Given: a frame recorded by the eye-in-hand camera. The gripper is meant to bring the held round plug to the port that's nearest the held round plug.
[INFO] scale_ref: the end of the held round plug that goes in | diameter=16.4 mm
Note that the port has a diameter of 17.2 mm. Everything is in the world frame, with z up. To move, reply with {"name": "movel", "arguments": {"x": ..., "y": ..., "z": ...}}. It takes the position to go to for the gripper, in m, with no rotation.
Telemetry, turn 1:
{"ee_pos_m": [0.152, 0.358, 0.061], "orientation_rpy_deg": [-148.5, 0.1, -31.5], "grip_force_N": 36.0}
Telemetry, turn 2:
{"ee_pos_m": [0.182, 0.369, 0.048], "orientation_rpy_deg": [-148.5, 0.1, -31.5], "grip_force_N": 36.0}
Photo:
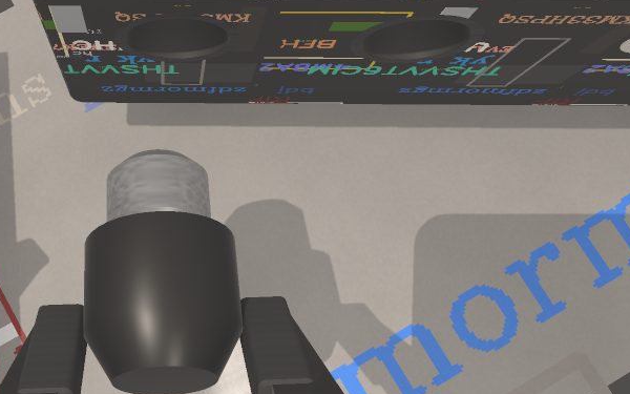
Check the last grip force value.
36.0 N
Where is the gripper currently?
[0.182, 0.369, 0.048]
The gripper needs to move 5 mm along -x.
{"name": "movel", "arguments": {"x": 0.177, "y": 0.369, "z": 0.048}}
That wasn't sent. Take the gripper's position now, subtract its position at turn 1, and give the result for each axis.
[0.030, 0.011, -0.013]
